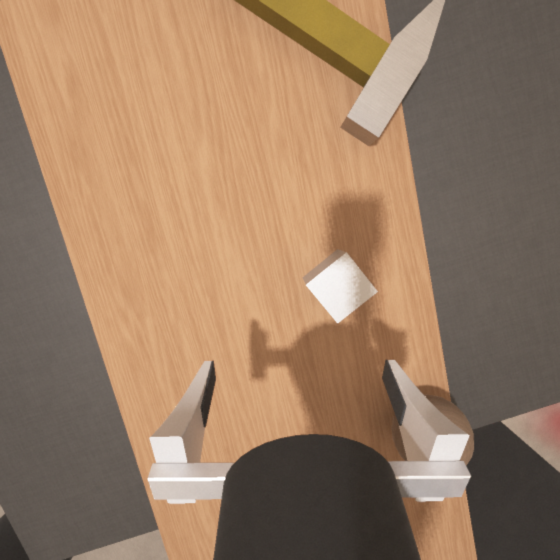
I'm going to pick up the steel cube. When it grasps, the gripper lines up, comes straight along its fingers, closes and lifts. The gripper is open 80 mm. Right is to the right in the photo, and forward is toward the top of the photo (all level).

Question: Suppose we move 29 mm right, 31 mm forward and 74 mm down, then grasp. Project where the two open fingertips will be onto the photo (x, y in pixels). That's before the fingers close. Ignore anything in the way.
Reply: [276, 281] and [394, 280]

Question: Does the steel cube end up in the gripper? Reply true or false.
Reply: true

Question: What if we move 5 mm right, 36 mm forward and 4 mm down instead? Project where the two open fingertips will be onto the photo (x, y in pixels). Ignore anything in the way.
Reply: [224, 293] and [394, 292]

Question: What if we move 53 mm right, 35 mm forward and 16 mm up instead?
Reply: [333, 304] and [526, 303]

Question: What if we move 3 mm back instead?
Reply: [215, 375] and [383, 374]

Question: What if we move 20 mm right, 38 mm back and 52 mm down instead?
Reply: [262, 392] and [386, 391]

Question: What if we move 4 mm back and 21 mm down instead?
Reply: [222, 361] and [371, 360]

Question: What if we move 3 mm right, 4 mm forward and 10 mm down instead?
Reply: [224, 353] and [383, 352]

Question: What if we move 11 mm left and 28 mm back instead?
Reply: [194, 424] and [359, 422]

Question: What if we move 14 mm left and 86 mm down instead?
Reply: [217, 320] and [328, 320]
